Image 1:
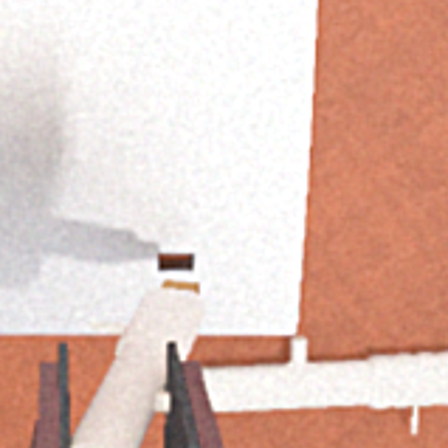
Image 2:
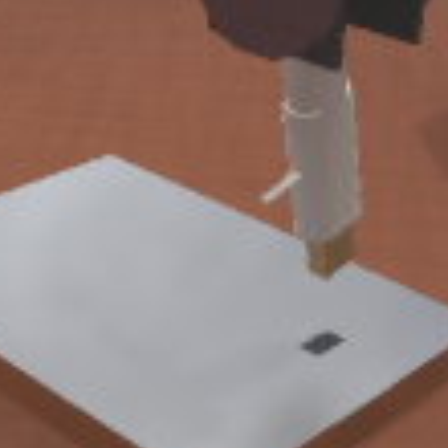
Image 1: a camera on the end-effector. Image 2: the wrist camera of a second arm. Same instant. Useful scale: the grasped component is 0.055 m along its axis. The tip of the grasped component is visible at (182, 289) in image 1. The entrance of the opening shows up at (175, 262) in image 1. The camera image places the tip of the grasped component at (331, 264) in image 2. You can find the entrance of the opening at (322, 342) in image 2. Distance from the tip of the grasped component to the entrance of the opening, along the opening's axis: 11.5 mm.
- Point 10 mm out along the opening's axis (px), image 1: (181, 285)
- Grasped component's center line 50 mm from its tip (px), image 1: (104, 444)
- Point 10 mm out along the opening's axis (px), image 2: (330, 274)
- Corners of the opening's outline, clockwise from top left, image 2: (299, 345), (327, 329), (346, 338), (318, 355)
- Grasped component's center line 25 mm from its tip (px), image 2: (317, 95)
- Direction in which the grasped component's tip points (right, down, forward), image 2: [0.13, 0.74, 0.66]
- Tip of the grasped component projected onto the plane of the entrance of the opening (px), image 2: (323, 342)
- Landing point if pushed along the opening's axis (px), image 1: (175, 263)
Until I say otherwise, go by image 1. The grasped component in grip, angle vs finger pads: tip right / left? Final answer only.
Right
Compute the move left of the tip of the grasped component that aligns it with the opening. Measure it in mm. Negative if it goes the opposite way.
0
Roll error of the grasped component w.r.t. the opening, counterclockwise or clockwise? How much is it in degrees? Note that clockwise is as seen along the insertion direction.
0 degrees
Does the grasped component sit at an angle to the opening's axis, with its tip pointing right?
Yes
